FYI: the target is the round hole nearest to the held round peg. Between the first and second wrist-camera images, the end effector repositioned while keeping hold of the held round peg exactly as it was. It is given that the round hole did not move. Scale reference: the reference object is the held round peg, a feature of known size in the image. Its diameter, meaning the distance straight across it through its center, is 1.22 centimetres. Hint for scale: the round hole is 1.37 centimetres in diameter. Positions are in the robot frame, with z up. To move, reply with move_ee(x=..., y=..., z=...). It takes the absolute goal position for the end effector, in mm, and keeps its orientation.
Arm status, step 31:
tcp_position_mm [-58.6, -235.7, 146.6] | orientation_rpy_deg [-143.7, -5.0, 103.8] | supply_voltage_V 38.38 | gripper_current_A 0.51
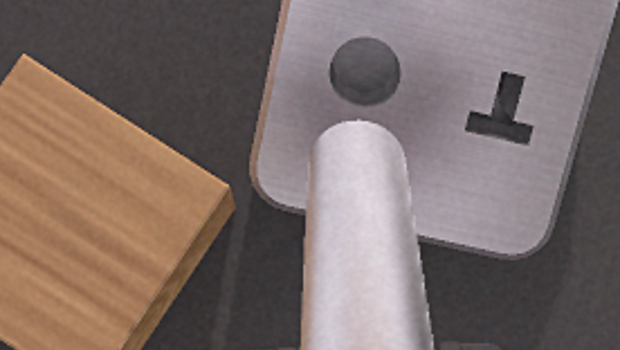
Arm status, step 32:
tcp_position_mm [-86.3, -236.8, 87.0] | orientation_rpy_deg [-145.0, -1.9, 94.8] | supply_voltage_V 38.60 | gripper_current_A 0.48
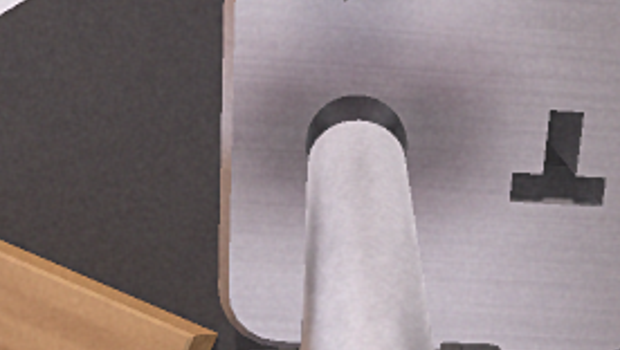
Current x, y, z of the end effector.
[-86.3, -236.8, 87.0]
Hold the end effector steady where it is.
move_ee(x=-86.3, y=-236.8, z=87.0)
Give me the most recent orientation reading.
[-145.0, -1.9, 94.8]
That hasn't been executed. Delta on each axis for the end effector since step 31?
[-27.7, -1.1, -59.6]
